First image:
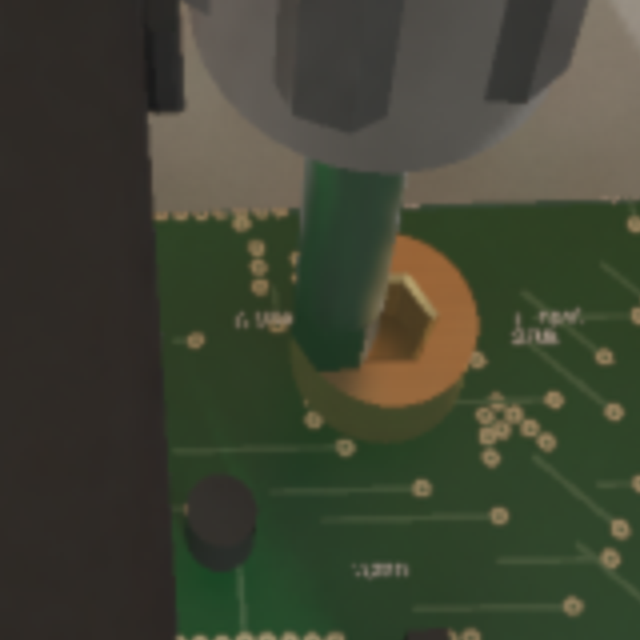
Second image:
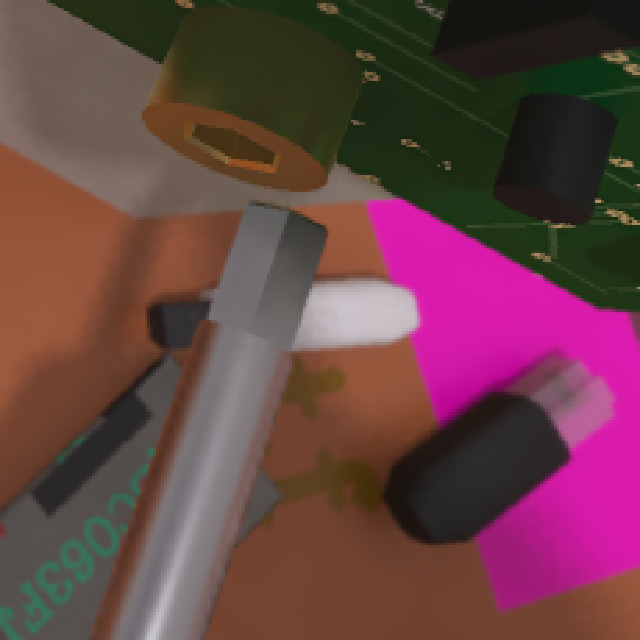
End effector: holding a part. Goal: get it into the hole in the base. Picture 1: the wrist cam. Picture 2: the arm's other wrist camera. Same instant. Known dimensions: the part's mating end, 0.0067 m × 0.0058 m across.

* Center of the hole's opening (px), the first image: (385,317)
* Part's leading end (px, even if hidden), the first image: (334,336)
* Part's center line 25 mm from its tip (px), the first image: (350,209)
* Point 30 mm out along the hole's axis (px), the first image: (423,155)
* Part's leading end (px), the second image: (286,218)
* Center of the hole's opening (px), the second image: (230,148)
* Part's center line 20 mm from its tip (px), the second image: (201,472)
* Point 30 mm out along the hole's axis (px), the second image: (86,509)
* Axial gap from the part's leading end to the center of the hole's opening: 4.0 mm
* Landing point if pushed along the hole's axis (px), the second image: (303,173)
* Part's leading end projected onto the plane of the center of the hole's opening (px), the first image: (330,354)

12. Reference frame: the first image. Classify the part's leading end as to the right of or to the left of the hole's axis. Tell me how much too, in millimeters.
3.6 mm left

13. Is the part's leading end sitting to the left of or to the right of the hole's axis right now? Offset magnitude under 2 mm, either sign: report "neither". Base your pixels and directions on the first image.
Left

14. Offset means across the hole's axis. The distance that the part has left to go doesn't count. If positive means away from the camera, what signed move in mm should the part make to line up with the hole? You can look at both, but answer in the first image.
+4.2 mm

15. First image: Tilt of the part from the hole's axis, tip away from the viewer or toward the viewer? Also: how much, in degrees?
1 degree away

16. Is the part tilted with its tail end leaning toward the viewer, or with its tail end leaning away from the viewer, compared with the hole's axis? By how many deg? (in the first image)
1 degree toward

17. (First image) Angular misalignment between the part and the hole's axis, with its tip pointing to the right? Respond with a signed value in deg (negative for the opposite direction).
+1

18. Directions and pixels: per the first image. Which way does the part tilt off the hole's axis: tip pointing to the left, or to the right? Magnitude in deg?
1 degree right

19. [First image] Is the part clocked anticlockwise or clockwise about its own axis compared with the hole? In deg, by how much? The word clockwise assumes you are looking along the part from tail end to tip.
0 degrees
